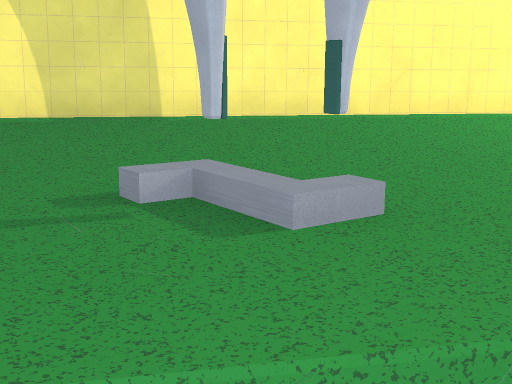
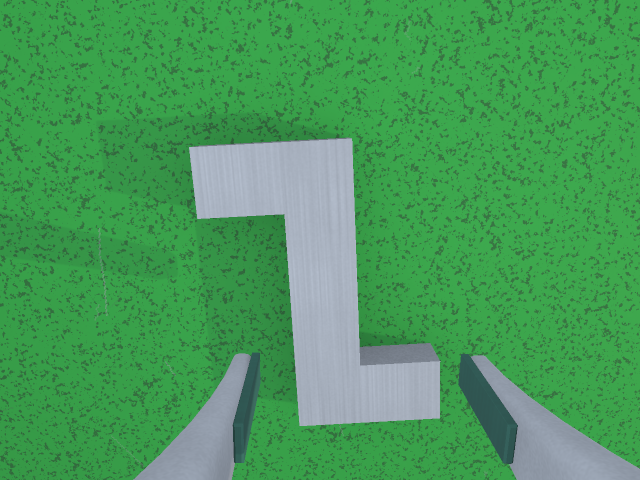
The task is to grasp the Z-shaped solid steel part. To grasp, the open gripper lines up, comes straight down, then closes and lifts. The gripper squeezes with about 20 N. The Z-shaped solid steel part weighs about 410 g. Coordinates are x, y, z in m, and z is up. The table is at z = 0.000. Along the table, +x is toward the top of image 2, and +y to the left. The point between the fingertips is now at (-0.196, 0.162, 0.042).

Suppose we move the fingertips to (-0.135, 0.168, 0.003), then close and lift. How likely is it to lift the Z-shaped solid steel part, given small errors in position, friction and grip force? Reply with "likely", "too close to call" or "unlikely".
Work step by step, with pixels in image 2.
Open fingertips: (247, 147) and (418, 150)
Their height above the table: 0.003 m
Way in: a finger hits the Z-shaped solid steel part at (237, 163).
Answer: unlikely
